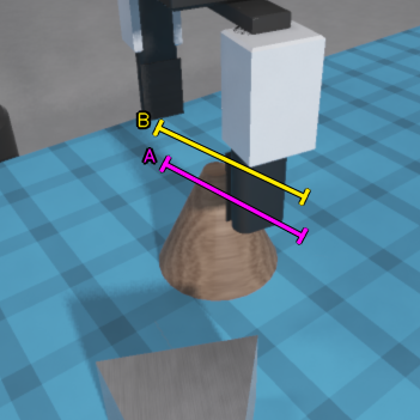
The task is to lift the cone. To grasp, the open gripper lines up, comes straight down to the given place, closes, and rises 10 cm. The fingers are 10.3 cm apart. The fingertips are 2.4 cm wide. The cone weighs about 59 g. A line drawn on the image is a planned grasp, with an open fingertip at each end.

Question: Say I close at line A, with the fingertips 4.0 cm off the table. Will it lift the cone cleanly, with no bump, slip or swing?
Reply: Yes.
